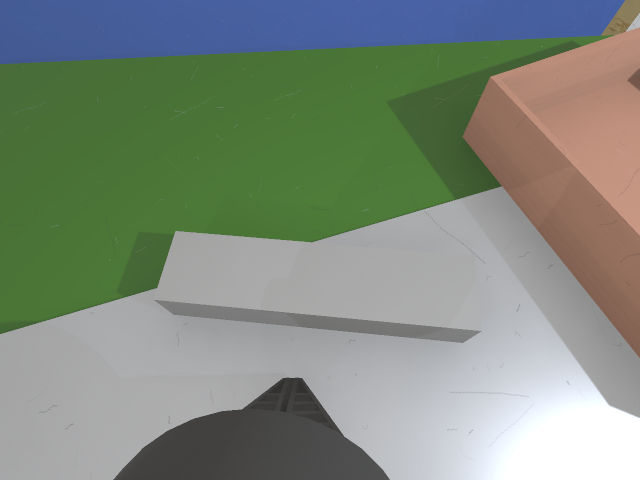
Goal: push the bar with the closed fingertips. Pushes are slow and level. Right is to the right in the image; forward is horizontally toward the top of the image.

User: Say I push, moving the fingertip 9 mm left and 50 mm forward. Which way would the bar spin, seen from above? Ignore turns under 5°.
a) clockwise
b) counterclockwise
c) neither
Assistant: a

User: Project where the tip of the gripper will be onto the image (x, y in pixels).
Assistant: [279, 284]

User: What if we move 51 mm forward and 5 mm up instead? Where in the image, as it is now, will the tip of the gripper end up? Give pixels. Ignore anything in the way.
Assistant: [295, 279]

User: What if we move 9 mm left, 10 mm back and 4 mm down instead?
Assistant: [272, 410]
